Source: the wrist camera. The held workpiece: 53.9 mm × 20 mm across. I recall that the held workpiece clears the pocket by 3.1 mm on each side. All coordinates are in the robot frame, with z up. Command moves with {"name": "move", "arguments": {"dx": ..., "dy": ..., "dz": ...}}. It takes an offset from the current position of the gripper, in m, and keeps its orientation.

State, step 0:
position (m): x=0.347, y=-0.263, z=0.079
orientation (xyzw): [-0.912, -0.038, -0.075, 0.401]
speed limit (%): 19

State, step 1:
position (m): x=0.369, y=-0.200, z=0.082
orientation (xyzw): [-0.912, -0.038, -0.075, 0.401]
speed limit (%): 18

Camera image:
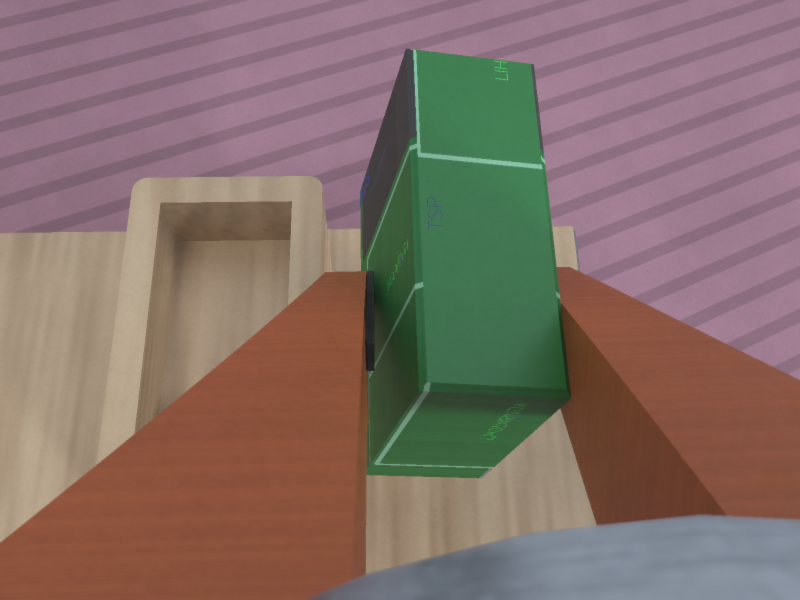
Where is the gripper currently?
x=0.369, y=-0.200, z=0.082
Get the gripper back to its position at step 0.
{"name": "move", "arguments": {"dx": -0.022, "dy": -0.063, "dz": -0.003}}
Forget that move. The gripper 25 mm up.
{"name": "move", "arguments": {"dx": 0.000, "dy": 0.000, "dz": 0.025}}
